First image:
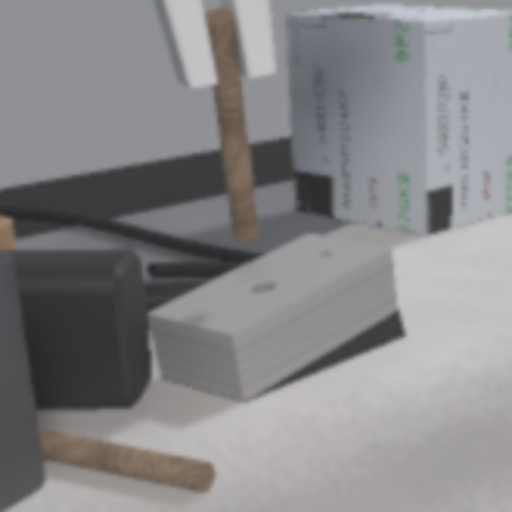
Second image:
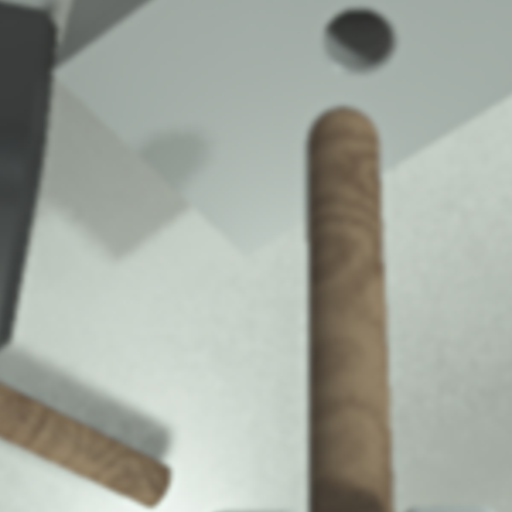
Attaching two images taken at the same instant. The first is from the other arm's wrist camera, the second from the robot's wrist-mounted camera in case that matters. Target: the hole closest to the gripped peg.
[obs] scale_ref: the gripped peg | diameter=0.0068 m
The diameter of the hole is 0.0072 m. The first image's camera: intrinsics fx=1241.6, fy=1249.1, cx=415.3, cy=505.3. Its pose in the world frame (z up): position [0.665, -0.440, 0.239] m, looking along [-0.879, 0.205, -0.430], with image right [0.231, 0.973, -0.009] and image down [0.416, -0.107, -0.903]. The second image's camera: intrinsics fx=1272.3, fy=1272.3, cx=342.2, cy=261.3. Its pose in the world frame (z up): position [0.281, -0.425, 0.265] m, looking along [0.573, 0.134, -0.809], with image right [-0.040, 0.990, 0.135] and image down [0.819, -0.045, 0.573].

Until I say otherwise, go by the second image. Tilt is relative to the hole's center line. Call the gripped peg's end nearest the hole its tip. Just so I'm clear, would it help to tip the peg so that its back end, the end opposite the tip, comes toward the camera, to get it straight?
Yes

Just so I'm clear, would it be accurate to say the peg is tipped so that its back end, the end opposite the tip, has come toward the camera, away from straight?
No

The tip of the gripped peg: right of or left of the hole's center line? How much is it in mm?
2 mm left

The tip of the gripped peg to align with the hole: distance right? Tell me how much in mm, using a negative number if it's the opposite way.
+2

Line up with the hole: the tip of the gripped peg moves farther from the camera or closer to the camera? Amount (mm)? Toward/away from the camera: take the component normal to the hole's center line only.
0 mm

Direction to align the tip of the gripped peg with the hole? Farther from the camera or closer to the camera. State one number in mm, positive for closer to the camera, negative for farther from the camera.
0
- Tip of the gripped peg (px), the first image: (246, 240)
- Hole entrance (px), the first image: (261, 286)
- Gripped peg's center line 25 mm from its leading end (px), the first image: (236, 159)
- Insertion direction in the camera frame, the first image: [0.09, 0.85, 0.52]
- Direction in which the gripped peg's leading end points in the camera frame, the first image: [0.00, 0.63, 0.78]
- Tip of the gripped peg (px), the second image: (342, 114)
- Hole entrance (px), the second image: (357, 41)
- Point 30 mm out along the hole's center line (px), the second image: (371, 225)
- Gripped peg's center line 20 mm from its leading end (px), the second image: (346, 303)
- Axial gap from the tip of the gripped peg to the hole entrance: 13 mm
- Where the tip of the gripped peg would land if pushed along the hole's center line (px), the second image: (338, 40)
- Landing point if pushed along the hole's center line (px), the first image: (254, 288)
